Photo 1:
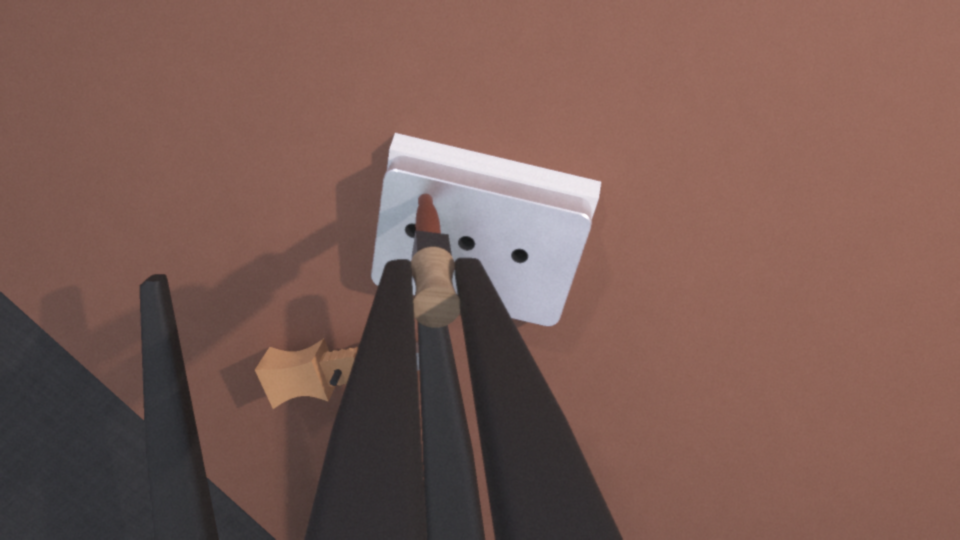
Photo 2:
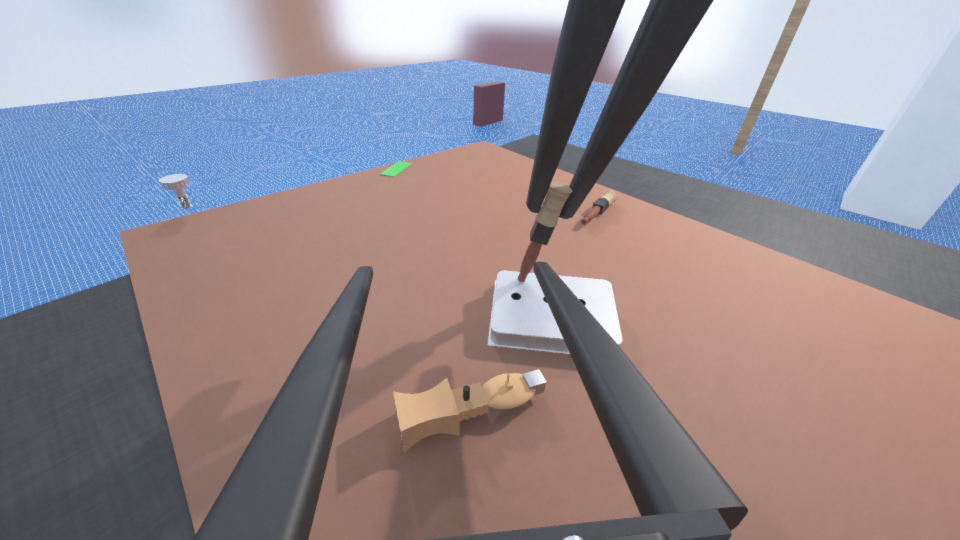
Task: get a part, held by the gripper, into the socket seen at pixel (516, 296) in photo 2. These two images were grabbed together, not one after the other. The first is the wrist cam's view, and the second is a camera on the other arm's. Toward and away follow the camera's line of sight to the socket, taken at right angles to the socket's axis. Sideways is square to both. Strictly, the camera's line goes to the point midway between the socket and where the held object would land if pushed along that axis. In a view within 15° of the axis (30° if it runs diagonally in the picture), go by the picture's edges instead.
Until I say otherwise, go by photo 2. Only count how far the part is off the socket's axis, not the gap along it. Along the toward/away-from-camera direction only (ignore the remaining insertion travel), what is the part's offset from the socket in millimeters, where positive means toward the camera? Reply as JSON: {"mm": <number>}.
{"mm": -13.4}

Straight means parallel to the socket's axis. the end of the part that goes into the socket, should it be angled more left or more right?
right

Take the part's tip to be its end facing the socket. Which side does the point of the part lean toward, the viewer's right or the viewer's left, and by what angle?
The viewer's left, 12°

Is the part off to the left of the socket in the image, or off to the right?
It's off to the right.

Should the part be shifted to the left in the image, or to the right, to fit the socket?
It should be shifted to the left.

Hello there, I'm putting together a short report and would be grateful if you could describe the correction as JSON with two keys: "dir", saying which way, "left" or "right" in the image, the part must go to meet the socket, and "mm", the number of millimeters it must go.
{"dir": "left", "mm": 1.6}

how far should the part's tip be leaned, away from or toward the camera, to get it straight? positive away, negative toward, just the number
+7°
